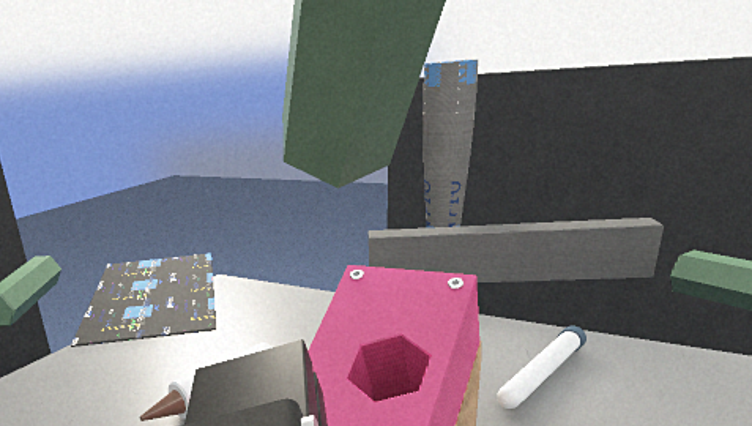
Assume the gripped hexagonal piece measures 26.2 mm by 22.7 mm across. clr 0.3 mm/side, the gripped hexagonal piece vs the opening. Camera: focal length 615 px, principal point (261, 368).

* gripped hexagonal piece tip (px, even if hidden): (334, 143)
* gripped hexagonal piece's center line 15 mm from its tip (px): (346, 88)
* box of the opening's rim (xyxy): [348, 335, 428, 399]
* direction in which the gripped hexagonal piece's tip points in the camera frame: [-0.05, 0.38, 0.92]
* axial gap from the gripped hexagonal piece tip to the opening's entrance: 81.4 mm
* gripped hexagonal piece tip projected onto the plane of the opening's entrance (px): (387, 366)
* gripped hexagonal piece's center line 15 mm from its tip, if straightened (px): (318, 78)
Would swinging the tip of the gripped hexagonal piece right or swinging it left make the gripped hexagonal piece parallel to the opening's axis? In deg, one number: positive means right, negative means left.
18.3
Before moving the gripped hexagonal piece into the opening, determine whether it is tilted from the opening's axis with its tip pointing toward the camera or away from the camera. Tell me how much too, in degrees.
18.2° away
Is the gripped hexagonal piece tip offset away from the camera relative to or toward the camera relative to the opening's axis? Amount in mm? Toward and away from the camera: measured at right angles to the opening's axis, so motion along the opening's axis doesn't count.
0.0 mm
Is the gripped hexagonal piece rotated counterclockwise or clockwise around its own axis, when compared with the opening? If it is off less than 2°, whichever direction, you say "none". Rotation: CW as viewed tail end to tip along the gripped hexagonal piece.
counterclockwise
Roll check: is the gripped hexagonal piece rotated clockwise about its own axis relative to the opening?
no
